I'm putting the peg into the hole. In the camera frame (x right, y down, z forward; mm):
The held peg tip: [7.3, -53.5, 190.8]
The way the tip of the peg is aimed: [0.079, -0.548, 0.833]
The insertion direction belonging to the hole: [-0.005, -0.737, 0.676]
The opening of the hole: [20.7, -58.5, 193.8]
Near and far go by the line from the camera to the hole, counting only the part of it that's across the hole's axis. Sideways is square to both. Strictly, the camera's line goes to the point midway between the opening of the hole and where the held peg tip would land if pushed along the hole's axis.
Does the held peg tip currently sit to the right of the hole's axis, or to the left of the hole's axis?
left
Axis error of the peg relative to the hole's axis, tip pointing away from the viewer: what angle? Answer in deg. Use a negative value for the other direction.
15
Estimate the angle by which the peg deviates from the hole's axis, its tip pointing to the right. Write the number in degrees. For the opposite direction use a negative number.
3
